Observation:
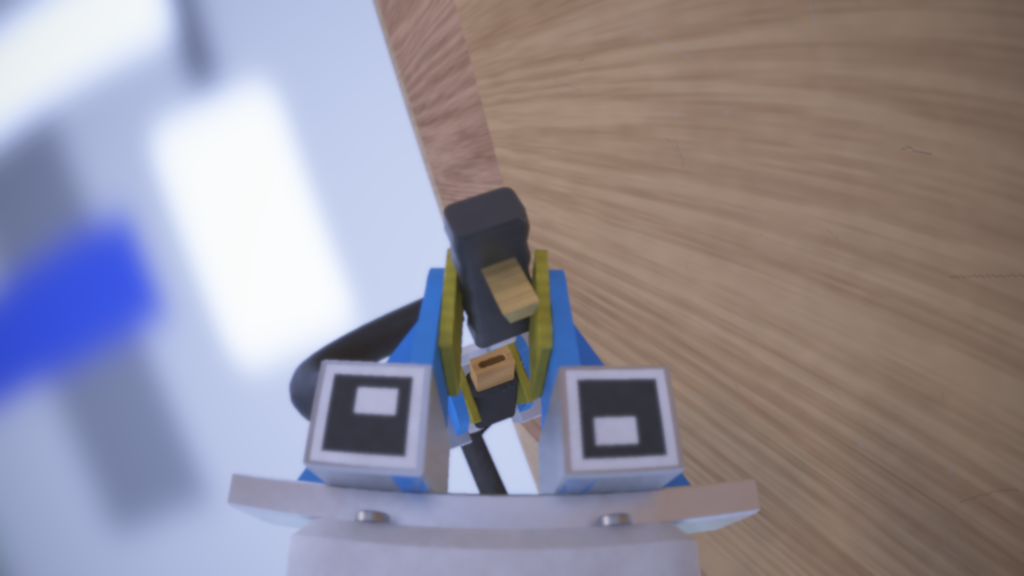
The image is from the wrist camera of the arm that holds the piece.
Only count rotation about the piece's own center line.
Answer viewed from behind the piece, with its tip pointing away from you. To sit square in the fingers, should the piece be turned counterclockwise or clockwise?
clockwise

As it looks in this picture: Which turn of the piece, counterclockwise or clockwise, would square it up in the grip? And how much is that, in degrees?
clockwise, 22°
